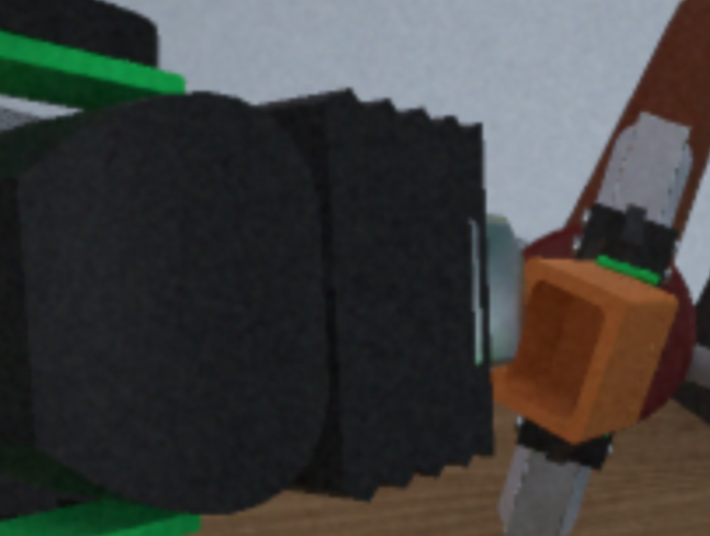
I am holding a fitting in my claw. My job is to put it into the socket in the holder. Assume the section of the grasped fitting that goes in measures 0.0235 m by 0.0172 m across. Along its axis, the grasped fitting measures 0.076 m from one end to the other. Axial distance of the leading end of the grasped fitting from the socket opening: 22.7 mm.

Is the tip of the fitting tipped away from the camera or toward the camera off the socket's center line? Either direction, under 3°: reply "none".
none

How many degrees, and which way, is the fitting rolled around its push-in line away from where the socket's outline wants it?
22° counterclockwise.

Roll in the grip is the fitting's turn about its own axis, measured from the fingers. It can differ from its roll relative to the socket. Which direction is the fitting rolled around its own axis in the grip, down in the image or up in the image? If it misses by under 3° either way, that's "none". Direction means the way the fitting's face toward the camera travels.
none

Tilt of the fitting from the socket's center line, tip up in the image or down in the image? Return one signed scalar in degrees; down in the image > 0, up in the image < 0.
-2

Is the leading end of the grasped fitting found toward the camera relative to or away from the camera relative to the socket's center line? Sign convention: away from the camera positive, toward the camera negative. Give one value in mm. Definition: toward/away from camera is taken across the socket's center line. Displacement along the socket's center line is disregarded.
-6.3
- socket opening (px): (552, 349)
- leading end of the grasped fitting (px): (505, 290)
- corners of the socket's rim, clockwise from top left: (535, 276), (608, 309), (570, 424), (501, 386)
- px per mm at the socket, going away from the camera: 4.2
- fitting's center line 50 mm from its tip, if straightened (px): (241, 290)
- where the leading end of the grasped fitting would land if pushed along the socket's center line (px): (575, 289)
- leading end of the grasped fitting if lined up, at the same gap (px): (480, 358)
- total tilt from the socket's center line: 2°
